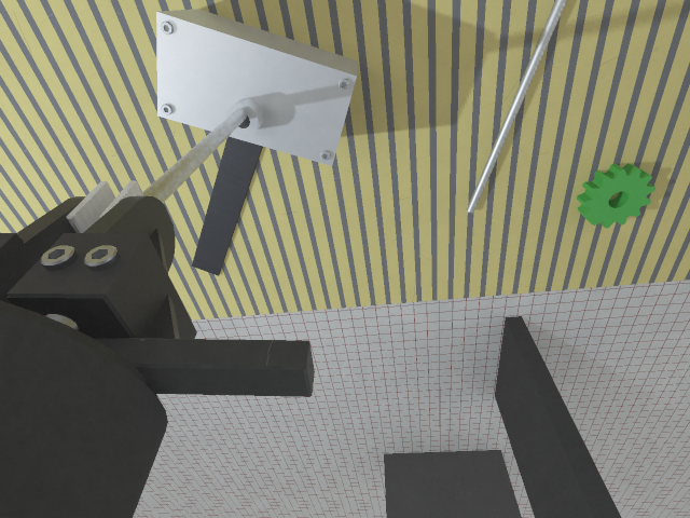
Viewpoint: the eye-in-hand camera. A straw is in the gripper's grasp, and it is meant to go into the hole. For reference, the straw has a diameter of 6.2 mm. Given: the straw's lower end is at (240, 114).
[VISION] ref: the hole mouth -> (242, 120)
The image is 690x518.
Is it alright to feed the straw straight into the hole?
Not yet. Move the straw 3 mm down in the image. Then push it straight in.
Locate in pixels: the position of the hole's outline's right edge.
(249, 120)
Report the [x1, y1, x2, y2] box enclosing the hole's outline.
[234, 112, 249, 128]
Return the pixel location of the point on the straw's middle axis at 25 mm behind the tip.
(226, 128)
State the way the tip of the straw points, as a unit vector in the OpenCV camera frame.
[0.04, -0.57, 0.82]
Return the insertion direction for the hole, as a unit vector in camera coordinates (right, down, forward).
[0.04, -0.57, 0.82]
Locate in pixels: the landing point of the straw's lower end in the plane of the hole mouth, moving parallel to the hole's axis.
(241, 114)
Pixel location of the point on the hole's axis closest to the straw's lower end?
(241, 121)
